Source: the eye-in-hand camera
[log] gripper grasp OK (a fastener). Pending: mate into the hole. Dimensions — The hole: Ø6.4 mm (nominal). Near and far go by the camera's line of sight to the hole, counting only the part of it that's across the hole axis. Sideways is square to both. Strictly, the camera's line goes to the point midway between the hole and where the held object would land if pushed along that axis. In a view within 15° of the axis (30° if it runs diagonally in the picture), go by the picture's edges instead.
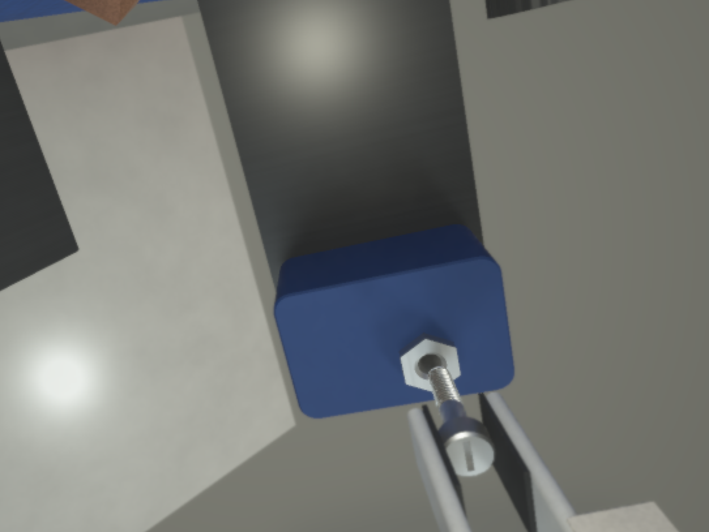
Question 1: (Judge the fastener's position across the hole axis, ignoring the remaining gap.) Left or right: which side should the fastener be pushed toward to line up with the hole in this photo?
left
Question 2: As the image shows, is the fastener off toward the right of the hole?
Yes
